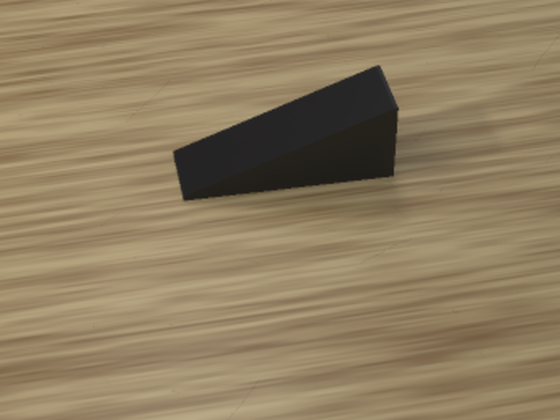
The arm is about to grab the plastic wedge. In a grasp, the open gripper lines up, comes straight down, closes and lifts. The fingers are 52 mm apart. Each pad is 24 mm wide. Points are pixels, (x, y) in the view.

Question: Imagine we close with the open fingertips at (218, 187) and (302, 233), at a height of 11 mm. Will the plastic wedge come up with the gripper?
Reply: No
